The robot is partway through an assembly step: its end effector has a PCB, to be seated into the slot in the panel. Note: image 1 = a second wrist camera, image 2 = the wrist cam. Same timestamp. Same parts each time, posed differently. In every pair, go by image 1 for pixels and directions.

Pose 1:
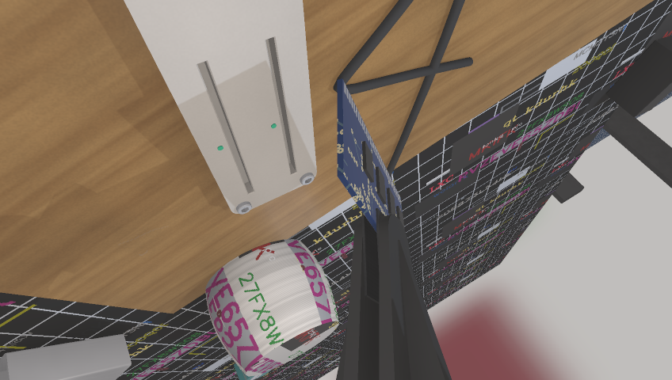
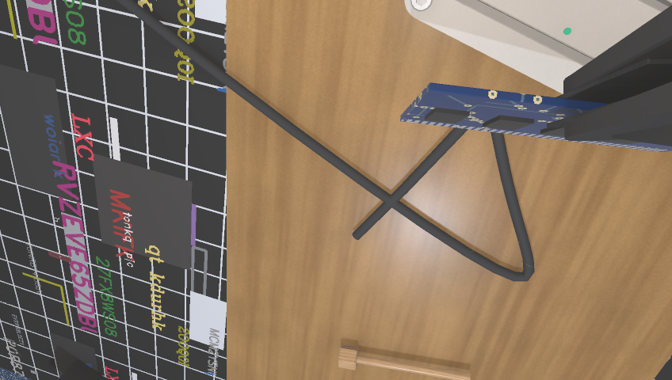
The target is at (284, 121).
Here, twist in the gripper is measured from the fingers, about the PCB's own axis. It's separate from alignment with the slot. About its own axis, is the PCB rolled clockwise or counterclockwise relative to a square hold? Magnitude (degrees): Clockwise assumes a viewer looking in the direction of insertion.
8 deg clockwise

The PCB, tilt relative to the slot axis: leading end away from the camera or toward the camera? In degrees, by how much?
11 deg away

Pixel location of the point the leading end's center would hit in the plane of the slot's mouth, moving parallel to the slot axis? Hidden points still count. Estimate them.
(337, 98)

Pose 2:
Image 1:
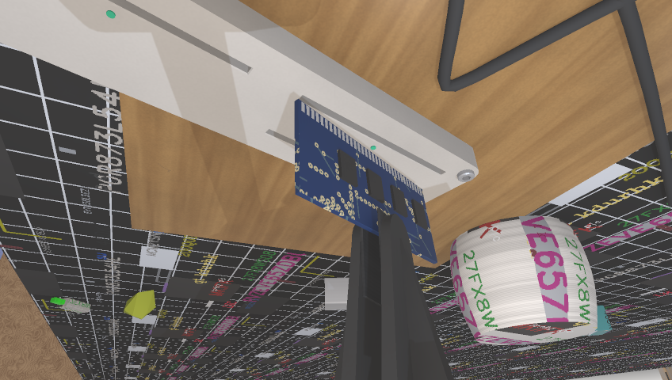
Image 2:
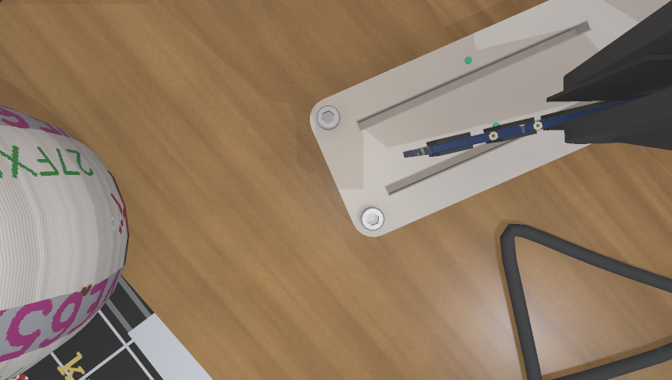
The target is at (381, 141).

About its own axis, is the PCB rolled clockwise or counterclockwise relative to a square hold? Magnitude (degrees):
12 deg counterclockwise

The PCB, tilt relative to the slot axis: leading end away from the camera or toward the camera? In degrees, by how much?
0 deg

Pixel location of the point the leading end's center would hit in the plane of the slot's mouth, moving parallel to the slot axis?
(367, 136)

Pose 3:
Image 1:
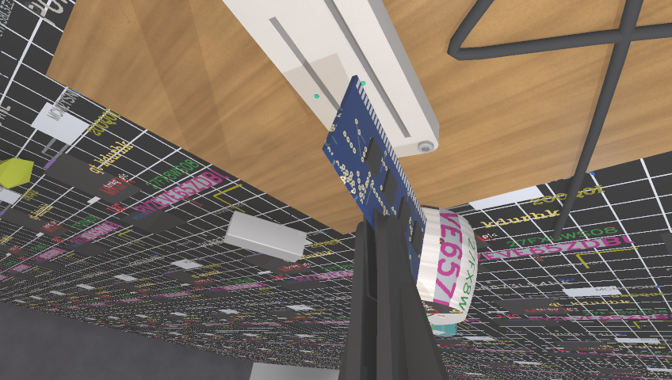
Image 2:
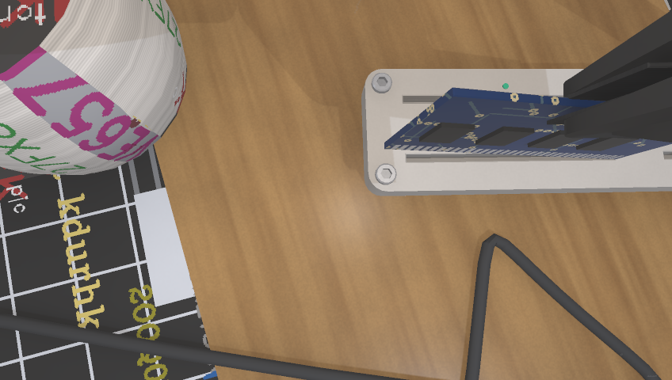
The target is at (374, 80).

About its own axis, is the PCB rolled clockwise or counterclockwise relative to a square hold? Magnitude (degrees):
2 deg clockwise

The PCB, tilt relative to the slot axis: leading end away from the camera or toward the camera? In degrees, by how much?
9 deg away

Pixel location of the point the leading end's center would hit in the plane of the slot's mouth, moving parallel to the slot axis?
(400, 103)

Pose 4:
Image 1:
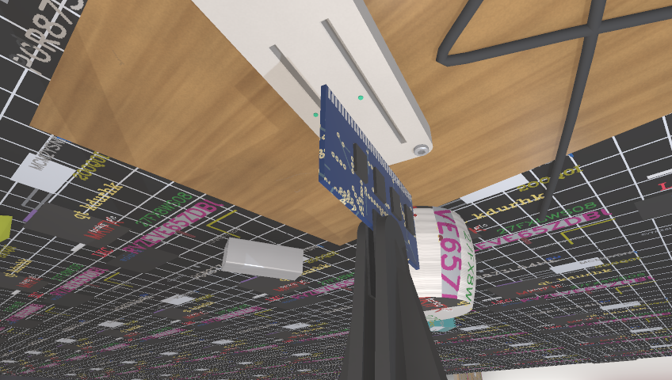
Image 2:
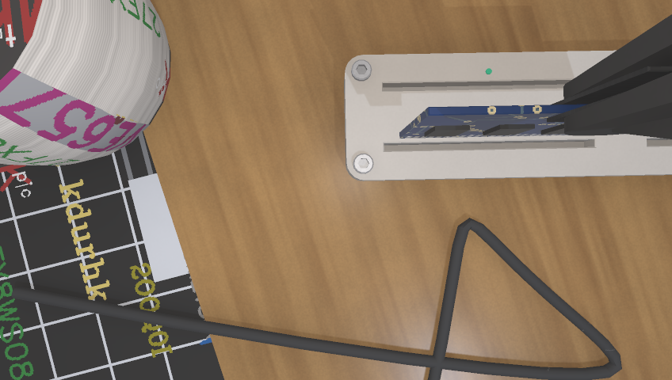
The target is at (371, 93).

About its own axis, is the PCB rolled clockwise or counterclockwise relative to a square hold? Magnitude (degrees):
0 deg

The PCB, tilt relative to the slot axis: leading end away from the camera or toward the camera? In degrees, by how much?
0 deg

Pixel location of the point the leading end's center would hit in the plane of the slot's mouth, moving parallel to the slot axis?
(371, 93)
